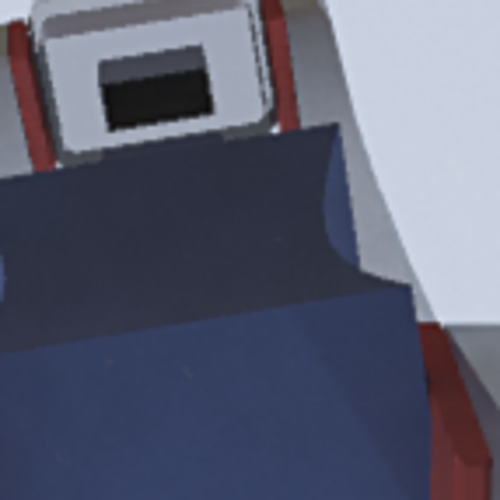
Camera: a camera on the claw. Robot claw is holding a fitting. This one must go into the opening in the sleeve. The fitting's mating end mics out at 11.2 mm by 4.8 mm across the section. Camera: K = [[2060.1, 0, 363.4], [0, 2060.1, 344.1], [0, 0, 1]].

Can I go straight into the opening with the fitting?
Yes. It's lined up and straight, so slide it straight in.
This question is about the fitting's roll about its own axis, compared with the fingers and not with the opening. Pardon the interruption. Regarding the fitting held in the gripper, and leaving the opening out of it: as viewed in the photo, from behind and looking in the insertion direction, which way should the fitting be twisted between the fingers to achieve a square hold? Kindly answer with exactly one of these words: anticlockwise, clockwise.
clockwise
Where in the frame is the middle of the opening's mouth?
[157, 100]
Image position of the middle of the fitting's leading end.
[166, 163]
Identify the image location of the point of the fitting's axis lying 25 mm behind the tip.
[173, 239]
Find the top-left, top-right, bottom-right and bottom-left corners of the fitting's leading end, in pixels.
[105, 149], [218, 130], [226, 177], [114, 196]
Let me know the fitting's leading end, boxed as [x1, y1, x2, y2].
[105, 130, 226, 196]
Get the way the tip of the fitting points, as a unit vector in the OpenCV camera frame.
[-0.11, -0.33, 0.94]
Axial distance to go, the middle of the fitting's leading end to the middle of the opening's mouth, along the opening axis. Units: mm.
Unclear from nearly end-on: roughly 14 to 38 mm. A look from the side would help.
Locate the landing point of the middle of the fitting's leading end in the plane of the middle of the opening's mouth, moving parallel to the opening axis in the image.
[159, 101]
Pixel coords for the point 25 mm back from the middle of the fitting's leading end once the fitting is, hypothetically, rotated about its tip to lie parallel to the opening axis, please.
[175, 239]
